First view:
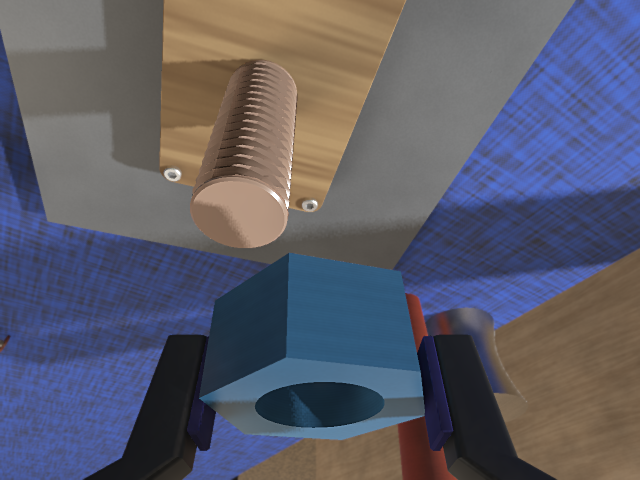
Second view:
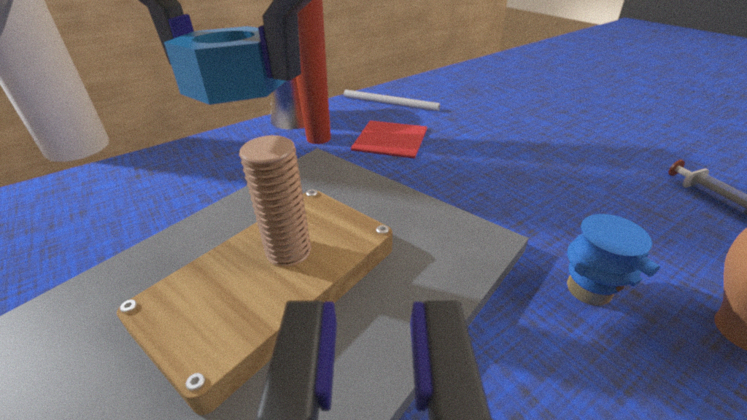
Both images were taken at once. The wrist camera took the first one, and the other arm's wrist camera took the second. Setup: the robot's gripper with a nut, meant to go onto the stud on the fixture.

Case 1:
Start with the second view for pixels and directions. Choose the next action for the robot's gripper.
Tilt the nut's tail end 3° to the near side, pivoting on its leading end. Shift the nut 7.3 mm right and 19.8 mm to the near side. Then push it straight on.
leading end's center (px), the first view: (317, 313)
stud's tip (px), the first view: (238, 217)
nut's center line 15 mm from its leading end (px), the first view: (319, 379)
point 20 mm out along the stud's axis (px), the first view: (225, 284)
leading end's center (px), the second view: (235, 87)
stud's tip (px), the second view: (267, 147)
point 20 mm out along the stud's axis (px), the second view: (257, 102)
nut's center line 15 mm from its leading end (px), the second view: (227, 50)
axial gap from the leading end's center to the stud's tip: 20.3 mm
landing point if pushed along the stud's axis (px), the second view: (245, 130)
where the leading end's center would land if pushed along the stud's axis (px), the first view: (317, 245)
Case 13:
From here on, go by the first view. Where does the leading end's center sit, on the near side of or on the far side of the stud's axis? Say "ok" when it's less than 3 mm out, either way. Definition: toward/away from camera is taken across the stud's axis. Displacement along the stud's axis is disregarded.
far side
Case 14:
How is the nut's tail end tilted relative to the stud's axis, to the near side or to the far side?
far side
